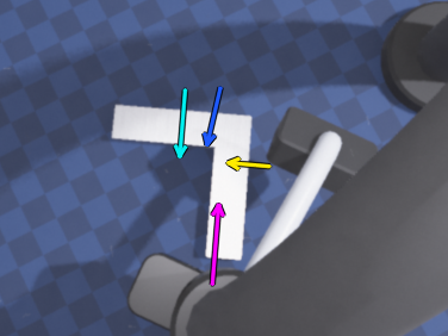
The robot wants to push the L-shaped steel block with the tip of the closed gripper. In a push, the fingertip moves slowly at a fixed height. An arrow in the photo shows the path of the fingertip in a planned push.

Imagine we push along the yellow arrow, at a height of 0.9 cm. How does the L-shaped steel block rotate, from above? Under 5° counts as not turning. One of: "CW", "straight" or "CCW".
straight
